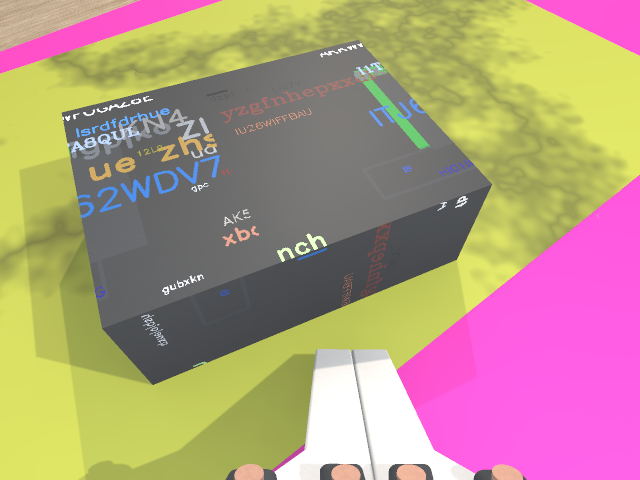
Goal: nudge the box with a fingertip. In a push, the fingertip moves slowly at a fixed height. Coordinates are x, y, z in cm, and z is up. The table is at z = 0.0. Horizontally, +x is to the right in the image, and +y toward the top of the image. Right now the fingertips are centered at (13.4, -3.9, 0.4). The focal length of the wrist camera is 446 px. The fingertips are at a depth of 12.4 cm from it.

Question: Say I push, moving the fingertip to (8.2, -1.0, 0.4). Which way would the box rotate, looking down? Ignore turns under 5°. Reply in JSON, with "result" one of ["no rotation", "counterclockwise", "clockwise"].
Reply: {"result": "clockwise"}
